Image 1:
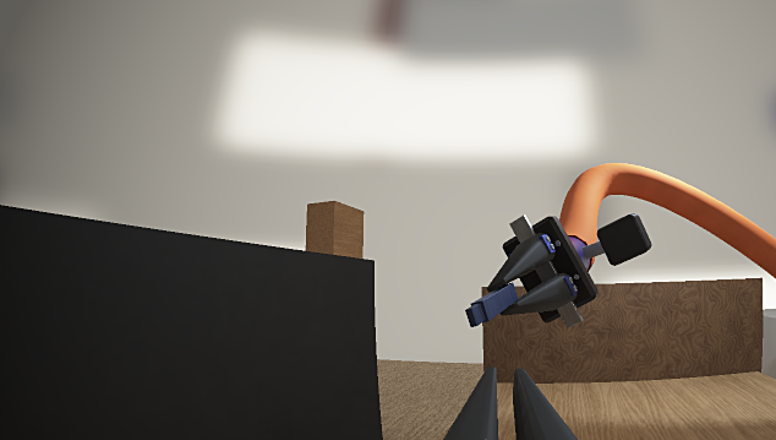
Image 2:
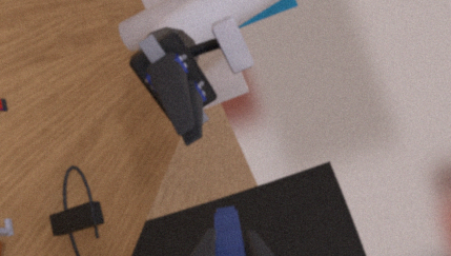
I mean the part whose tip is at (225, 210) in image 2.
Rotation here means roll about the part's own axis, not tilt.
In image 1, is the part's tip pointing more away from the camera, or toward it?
toward

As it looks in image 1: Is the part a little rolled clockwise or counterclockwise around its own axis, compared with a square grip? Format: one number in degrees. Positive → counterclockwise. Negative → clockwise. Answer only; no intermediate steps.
-13

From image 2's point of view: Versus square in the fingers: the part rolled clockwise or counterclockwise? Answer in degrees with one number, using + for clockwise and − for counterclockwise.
-13

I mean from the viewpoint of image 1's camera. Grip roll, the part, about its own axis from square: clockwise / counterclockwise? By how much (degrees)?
clockwise, 13°
